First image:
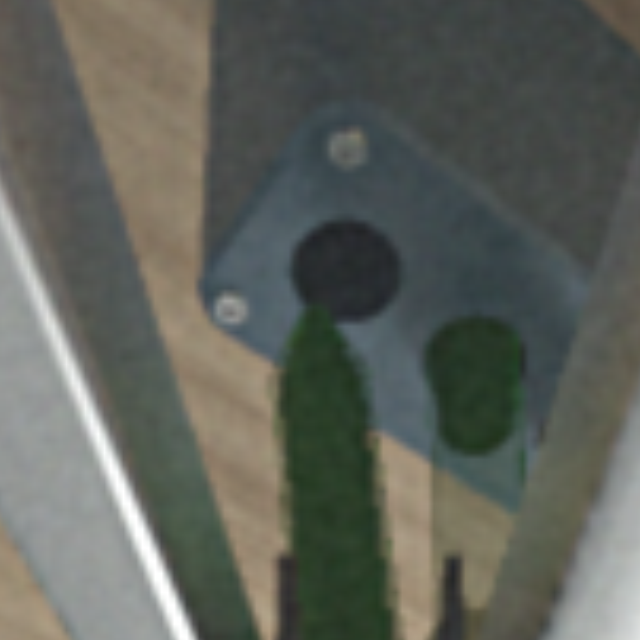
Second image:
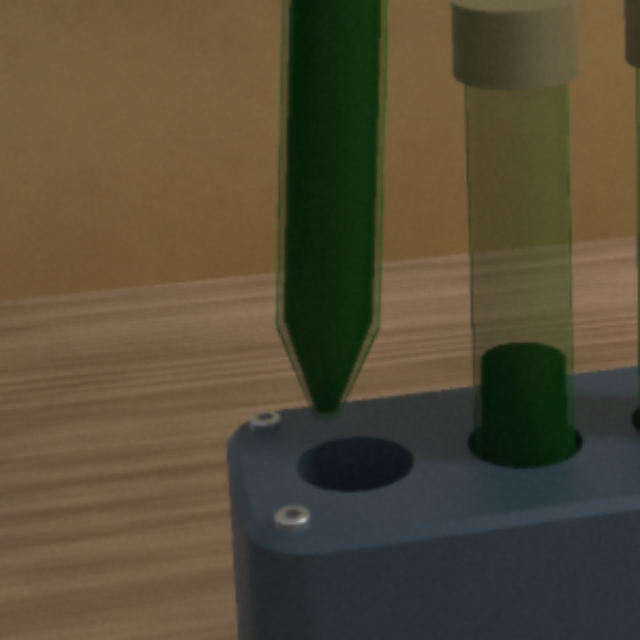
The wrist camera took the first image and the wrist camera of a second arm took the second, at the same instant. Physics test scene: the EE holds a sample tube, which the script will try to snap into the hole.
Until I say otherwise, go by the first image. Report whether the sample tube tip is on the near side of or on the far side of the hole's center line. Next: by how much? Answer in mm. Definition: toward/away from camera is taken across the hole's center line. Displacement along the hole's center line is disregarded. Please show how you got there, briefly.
The first image: tip at [312, 315], hole at [345, 273]
The second image: tip at [326, 415], hole at [355, 463]
Let g be the gap along the axis, d the offset away from the first image's camera, and s the offset to the right in the first image
s ≈ -4.2 mm
In the first image it looks 4.6 mm out along the axis: 0.62 g + 0.78 d + 0.01 s = 4.6
In the second image it looks 5.9 mm out along the axis: 0.89 g - 0.33 d + 0.31 s = 5.9
Solving: g = 8.0 mm, d = -0.4 mm
=> near side, 0.4 mm

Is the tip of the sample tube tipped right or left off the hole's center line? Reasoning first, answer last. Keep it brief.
Tip at [312, 315]
30 mm back along its center line: [332, 498]
If it were straight, that would be at [310, 498]
The difference has a component of 22.8 px right
At about 8.24 px/mm, that's 22.8 / 8.24 = 2.8 mm
Its back end leans asin(2.8 / 30) = 5° that way, so its tip points left
=> left

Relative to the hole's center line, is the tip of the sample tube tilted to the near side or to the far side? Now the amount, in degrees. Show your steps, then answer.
If it were straight, the sample tube would be seen about 40° from end-on
It's seen about 40° from end-on
Its back end leans 40 - 40 = 0°
=> 0°
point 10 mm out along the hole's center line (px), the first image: [345, 330]
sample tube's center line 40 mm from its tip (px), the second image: [333, 97]
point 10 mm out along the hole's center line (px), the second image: [351, 389]
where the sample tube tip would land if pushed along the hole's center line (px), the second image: [328, 475]
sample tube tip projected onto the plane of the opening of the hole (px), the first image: [313, 269]

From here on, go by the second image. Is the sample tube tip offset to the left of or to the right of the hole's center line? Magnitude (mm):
left, 3.4 mm

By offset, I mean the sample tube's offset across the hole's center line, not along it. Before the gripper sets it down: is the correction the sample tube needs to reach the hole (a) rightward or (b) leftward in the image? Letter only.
a

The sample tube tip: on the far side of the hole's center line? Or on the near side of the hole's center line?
near side

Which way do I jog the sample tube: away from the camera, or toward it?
away
